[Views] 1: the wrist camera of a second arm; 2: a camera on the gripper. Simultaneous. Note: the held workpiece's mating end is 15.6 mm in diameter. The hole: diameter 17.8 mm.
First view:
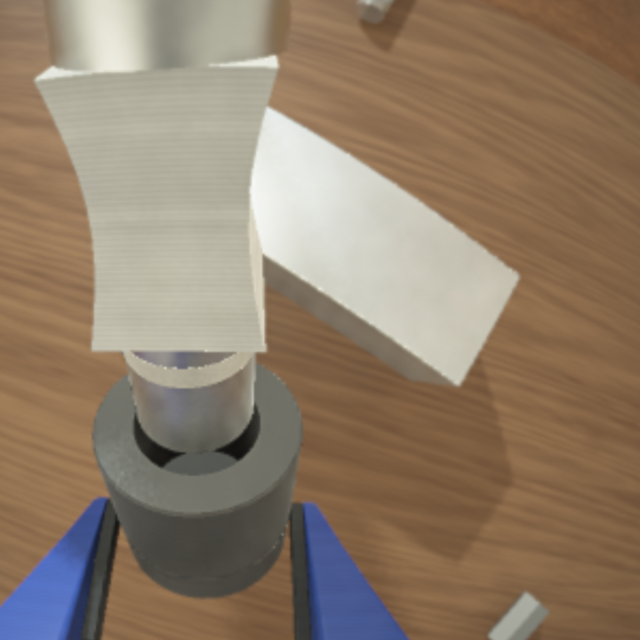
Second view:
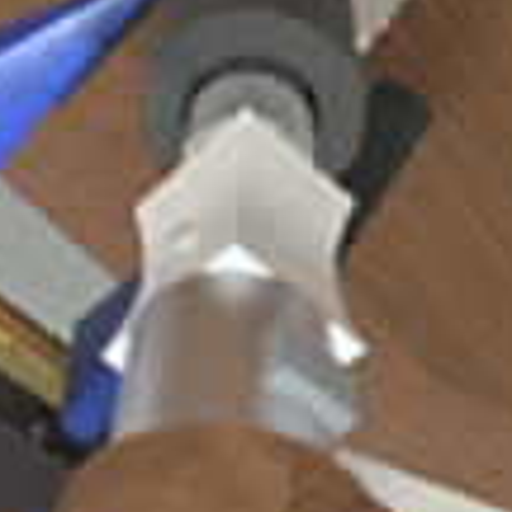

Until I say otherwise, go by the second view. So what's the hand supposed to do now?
It's lined up and straight, so slide it straight in.
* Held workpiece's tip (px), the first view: (195, 408)
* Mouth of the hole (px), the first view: (196, 421)
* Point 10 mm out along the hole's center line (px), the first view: (191, 371)
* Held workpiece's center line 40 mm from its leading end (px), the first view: (172, 108)
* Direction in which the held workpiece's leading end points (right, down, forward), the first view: [0.00, 0.68, 0.74]
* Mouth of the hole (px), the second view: (251, 115)
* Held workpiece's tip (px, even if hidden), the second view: (250, 125)
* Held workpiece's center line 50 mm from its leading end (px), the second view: (229, 381)
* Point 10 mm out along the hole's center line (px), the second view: (247, 153)
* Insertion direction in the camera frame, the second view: [0.02, -0.59, 0.81]
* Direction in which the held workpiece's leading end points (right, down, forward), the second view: [0.02, -0.59, 0.81]
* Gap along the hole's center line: 3 mm
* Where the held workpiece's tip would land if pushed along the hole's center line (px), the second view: (251, 115)
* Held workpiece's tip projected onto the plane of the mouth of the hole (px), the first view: (196, 421)
